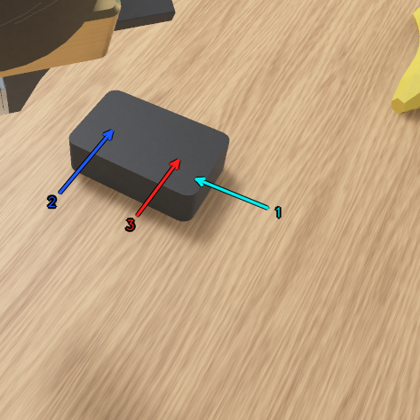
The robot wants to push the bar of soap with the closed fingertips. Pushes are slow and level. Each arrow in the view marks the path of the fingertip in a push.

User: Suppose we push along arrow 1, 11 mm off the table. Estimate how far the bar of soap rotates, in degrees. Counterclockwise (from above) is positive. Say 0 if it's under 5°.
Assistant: 0
